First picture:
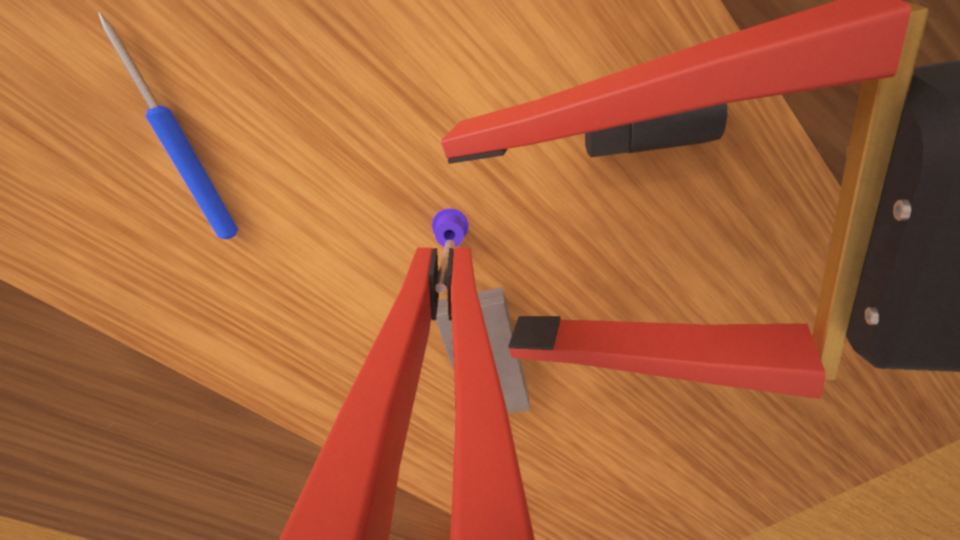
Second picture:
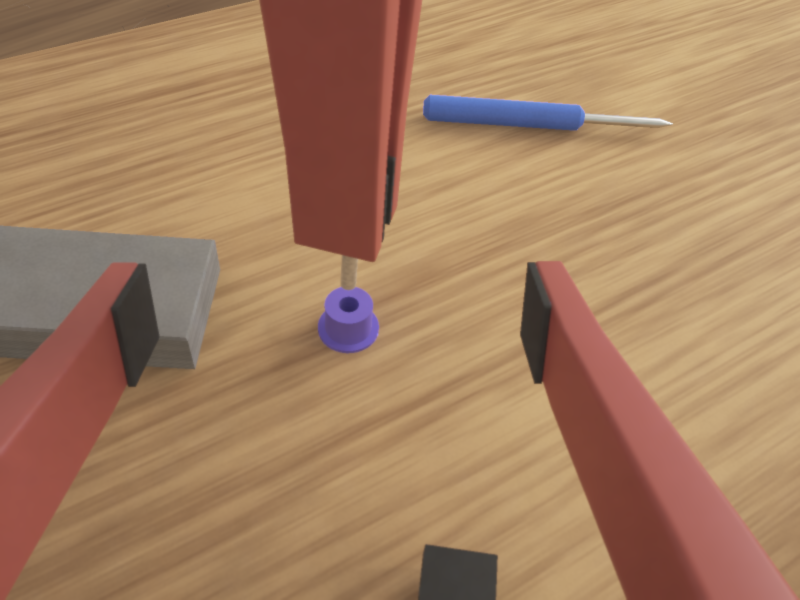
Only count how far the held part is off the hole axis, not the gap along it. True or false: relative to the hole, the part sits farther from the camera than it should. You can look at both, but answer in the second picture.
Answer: False
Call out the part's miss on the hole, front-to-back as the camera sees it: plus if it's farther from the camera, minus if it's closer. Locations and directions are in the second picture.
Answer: -0.6 mm
